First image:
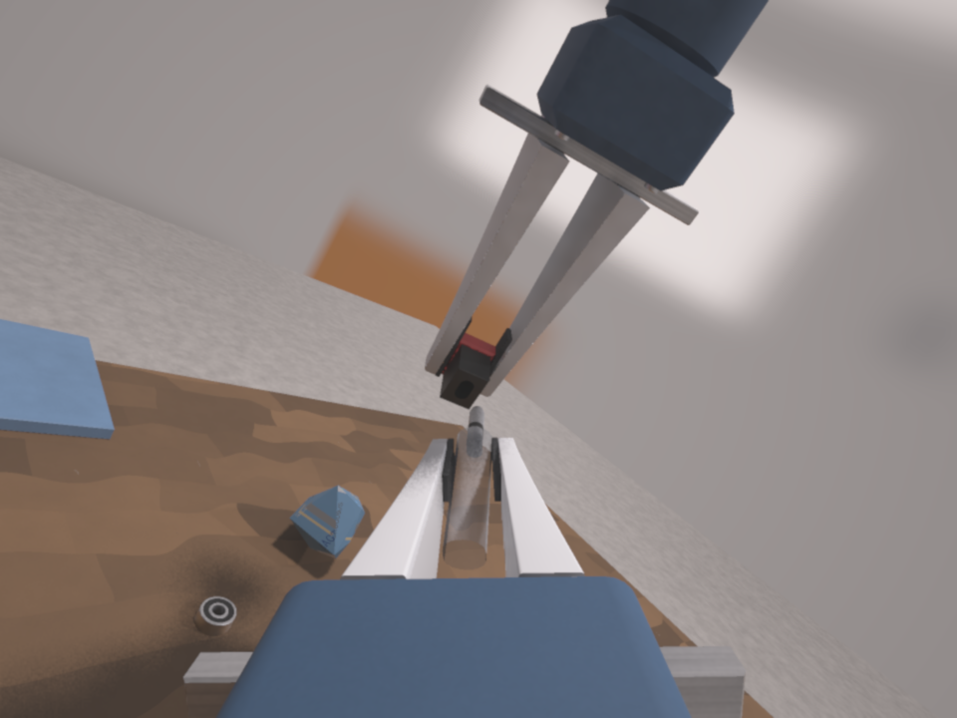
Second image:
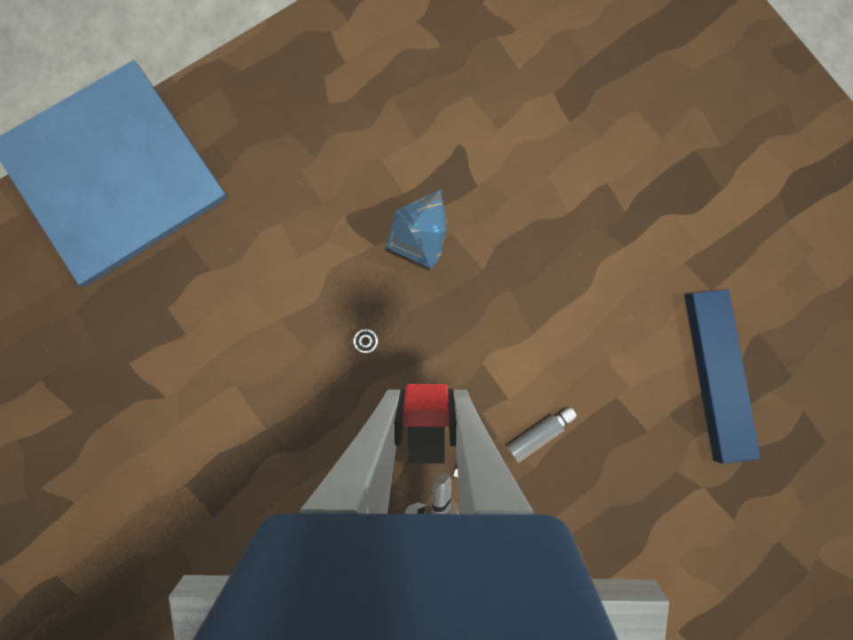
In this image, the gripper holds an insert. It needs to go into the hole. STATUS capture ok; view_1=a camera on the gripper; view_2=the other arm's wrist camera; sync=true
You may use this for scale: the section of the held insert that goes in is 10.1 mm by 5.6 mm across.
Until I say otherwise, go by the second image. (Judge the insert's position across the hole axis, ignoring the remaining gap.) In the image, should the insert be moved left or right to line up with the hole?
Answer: Left
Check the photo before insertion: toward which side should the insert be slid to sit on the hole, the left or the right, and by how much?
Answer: The left, 6 mm
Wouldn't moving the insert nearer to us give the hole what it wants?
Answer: No
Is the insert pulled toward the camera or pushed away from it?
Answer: pulled
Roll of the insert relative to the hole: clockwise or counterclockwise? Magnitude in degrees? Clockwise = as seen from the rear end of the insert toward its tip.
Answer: 29° counterclockwise
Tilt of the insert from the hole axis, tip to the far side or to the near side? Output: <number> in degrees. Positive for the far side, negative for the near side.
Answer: 0
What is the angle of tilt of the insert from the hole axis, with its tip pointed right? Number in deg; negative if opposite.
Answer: 1
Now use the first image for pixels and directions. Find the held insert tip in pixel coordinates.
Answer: (477, 413)
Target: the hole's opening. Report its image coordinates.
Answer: (464, 389)
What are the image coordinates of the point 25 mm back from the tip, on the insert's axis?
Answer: (472, 462)
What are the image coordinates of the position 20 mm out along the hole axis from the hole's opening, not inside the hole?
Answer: (460, 424)
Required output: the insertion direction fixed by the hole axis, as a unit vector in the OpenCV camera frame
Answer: [0.05, -0.59, 0.80]
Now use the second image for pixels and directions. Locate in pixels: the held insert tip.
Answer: (442, 478)
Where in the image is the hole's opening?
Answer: (427, 450)
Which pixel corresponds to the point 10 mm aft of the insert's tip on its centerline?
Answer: (441, 499)
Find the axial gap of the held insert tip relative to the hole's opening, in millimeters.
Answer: 12
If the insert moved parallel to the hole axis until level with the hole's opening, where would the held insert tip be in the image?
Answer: (442, 452)
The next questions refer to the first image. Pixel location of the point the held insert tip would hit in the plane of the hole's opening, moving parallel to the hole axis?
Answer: (478, 392)
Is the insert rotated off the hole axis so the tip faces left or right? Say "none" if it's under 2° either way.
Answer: none
